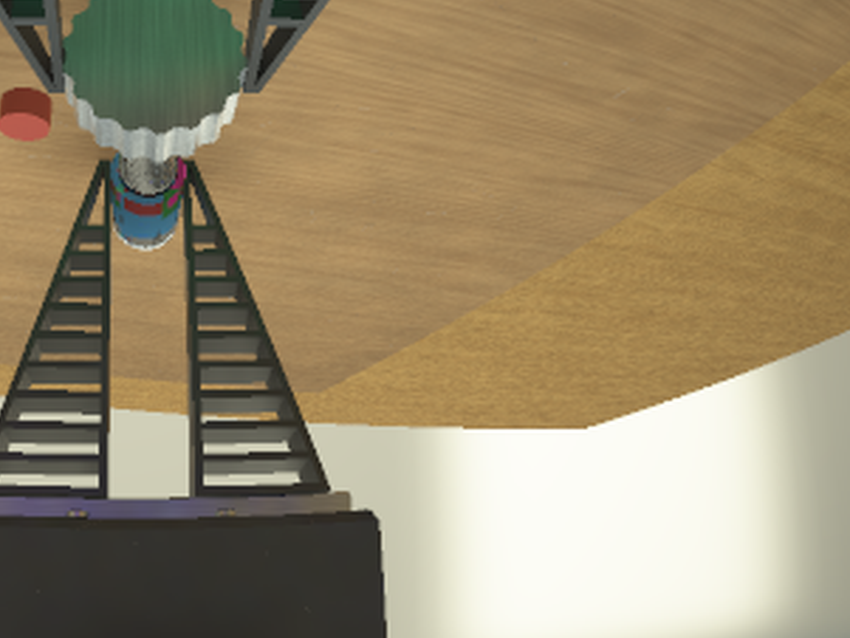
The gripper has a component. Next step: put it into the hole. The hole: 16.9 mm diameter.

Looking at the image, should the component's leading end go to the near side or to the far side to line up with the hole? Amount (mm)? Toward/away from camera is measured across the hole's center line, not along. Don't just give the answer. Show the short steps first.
Tip at [148, 167], hole at [147, 170]
Gap along the axis ≈ 7.9 mm
Pushed straight in, it lands at [147, 180]
Its miss has a component of 10.6 px to the near side
Scale that way ≈ 3.22 px/mm
Offset = 10.6 / 3.22 = 3.3 mm
=> 3.3 mm to the far side
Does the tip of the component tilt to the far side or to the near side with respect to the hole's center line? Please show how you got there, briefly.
If it were straight, the component would be seen about 27° from end-on
It's seen about 25° from end-on
Its tail end leans 27 - 25 = 2° to the near side, so its tip points to the far side
=> far side
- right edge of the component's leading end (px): [175, 169]
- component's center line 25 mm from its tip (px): [150, 124]
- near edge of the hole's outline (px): [146, 197]
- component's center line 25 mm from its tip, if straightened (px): [150, 120]
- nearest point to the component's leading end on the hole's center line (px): [148, 156]
